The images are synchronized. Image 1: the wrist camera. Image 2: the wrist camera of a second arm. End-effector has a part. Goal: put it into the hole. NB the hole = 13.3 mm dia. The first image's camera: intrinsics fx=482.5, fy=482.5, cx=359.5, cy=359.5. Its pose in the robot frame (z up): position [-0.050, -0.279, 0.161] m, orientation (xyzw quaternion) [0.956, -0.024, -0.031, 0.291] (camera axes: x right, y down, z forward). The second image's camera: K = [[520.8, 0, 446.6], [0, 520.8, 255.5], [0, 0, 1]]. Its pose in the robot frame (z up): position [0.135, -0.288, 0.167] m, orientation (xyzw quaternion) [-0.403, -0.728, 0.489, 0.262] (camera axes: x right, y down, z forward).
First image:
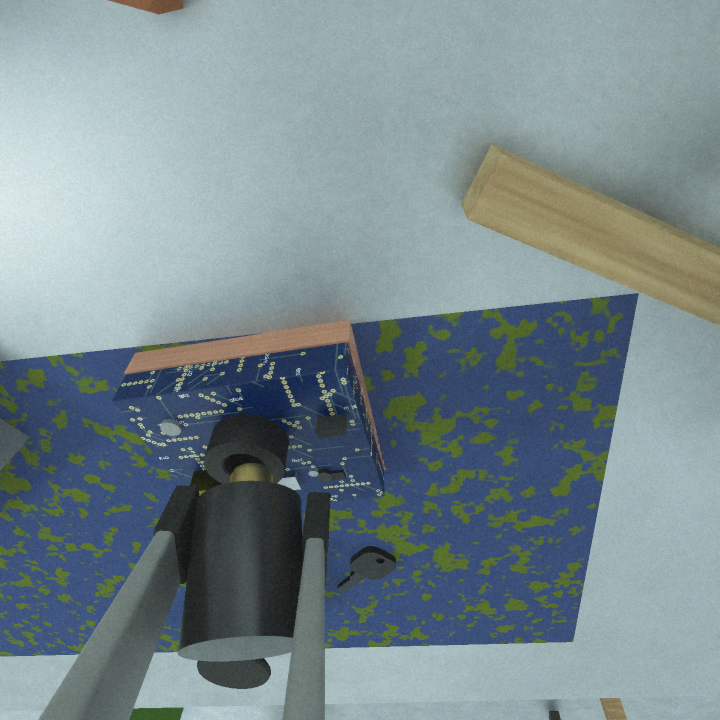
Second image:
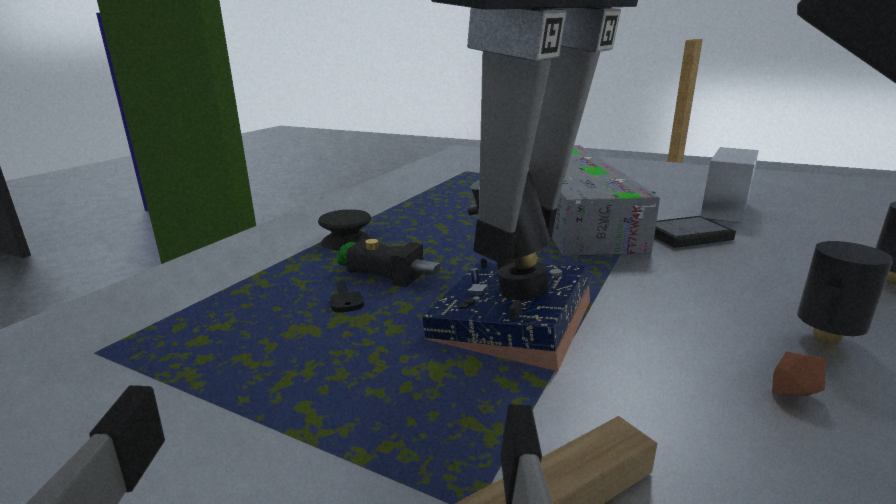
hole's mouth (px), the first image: (244, 467)
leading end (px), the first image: (251, 471)
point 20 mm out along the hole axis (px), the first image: (230, 524)
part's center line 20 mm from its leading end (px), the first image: (248, 536)
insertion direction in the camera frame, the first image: [0.02, -0.67, 0.74]
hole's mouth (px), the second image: (521, 269)
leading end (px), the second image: (526, 264)
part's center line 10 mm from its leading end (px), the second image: (521, 247)
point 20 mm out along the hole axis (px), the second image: (518, 234)
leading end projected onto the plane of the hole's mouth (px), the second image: (527, 274)
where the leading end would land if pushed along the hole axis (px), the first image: (254, 457)
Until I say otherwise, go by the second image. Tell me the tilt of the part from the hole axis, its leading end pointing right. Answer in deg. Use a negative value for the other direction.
+10
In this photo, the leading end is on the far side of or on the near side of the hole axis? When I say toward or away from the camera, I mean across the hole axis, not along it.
near side
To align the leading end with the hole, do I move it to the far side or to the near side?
far side
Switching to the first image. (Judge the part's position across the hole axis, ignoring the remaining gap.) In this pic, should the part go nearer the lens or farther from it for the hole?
Farther
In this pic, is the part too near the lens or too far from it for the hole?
Too near
